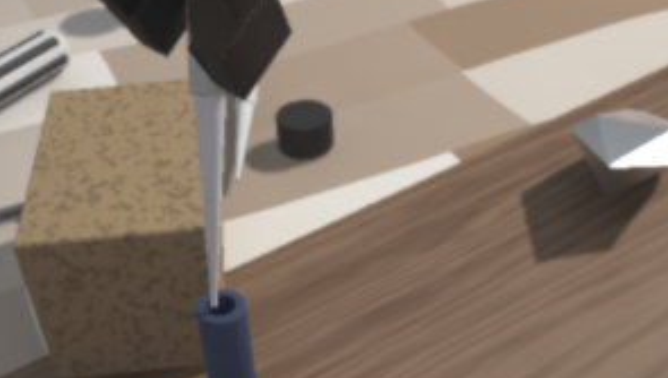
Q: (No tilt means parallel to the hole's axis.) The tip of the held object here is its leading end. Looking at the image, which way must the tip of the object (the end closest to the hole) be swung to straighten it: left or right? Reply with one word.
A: right
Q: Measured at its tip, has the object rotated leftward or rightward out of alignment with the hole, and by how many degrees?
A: Leftward, 7°
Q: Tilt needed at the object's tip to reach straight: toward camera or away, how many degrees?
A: Away, 14°
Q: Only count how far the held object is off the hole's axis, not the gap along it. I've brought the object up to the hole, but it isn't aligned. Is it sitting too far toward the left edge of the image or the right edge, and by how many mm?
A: The left edge, 1.5 mm
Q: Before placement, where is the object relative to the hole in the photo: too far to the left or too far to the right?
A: It's too far to the left.
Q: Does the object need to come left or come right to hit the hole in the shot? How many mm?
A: Right, 1.5 mm
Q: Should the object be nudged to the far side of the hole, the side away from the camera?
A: Yes
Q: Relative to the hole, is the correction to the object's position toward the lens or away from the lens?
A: Away from the lens
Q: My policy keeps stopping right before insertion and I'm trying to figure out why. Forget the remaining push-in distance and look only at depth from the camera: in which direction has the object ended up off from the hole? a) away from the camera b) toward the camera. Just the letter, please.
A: b
